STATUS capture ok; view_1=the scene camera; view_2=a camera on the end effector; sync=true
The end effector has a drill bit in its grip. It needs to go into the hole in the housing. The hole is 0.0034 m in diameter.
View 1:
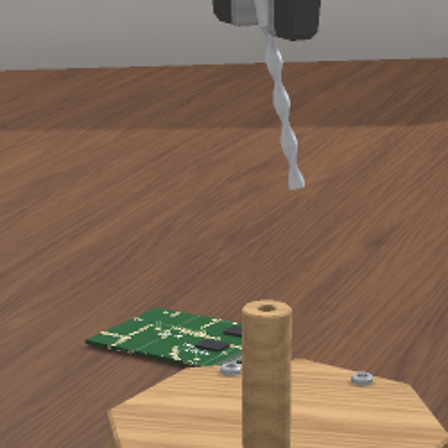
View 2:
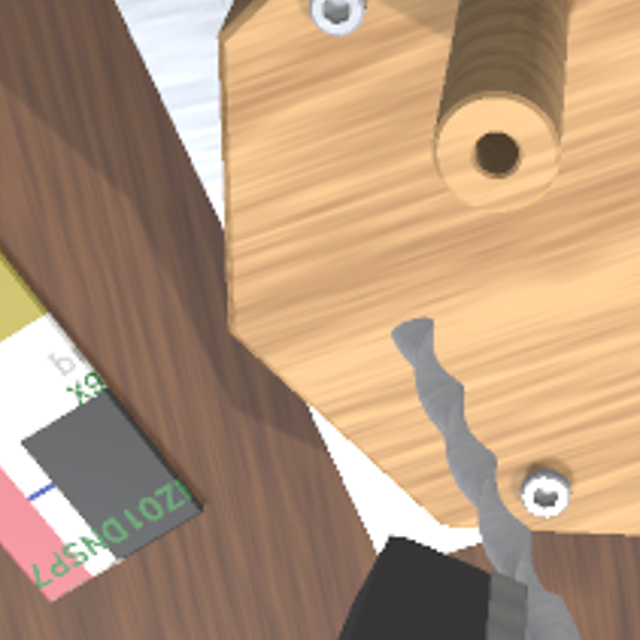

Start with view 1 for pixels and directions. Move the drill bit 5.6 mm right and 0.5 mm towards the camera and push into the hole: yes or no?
No. That move goes the wrong way. Tilt the drill bit's back end 11 degrees right and 18 degrees towards the camera, pivoting on its leading end. Move the drill bit 5.6 mm left and 0.5 mm towards the camera. Then guide it straight in.
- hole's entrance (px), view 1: (266, 308)
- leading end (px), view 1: (297, 188)
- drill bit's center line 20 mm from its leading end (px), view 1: (277, 78)
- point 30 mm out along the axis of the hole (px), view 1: (267, 151)
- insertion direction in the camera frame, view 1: [-0.02, 0.90, 0.43]
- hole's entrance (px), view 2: (496, 154)
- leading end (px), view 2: (412, 327)
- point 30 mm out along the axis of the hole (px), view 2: (474, 328)
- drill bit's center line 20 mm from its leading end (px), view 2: (494, 511)
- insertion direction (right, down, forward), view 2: [0.01, -0.50, 0.86]
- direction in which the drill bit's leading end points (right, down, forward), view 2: [-0.31, -0.61, 0.73]
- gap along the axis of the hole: 23.1 mm
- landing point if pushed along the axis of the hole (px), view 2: (435, 194)
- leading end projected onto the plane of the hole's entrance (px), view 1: (296, 307)

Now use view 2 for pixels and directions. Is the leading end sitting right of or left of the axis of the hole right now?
left

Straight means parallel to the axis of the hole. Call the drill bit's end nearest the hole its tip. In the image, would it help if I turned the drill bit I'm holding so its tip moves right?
Yes

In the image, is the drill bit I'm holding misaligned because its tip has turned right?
No
